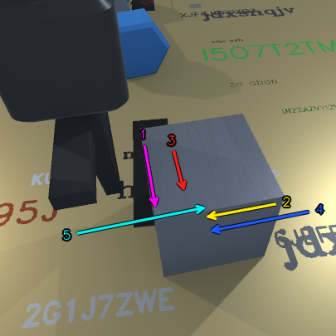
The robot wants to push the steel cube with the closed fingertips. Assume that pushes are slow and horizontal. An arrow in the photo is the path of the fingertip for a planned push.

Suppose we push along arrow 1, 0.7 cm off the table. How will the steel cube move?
It slides, and turns counterclockwise by about 35° (seen from above).
